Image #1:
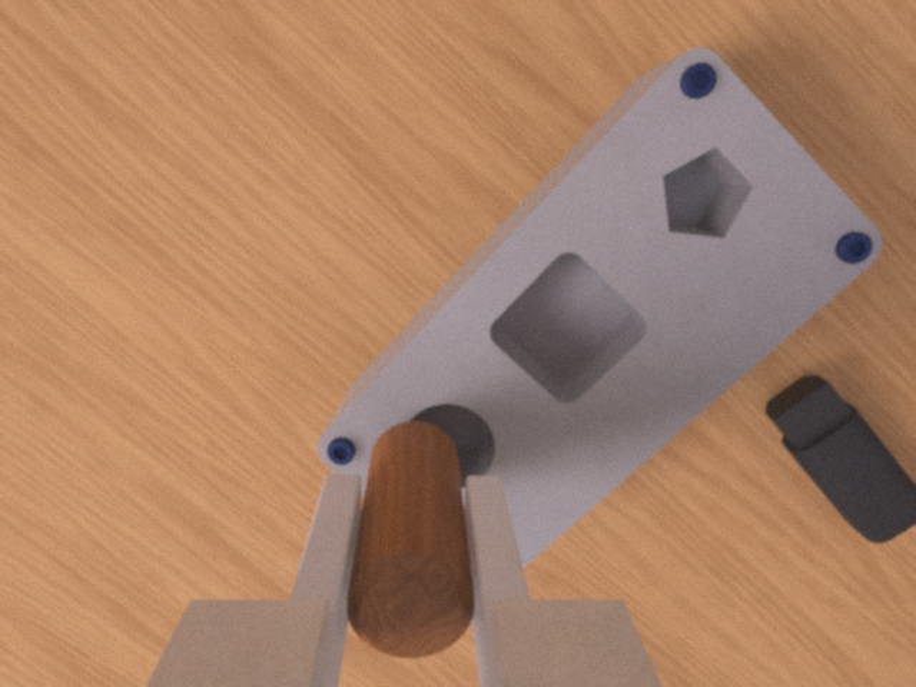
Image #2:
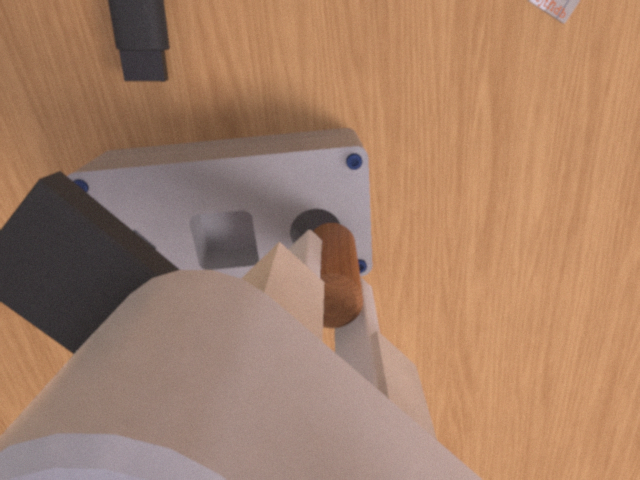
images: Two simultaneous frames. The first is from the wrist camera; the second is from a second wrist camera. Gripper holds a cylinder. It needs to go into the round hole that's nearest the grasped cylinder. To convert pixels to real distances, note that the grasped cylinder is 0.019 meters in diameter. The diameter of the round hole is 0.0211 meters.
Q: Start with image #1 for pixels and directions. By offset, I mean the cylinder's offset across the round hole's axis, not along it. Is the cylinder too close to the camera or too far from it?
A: Too far
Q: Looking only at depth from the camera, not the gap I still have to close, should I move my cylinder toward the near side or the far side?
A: Toward the near side.
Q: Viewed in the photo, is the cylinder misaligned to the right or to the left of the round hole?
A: Left
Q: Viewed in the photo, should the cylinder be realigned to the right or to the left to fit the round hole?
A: Right
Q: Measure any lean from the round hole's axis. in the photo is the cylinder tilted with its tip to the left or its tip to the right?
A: left
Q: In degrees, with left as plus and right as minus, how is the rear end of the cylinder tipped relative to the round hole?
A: -5.6°
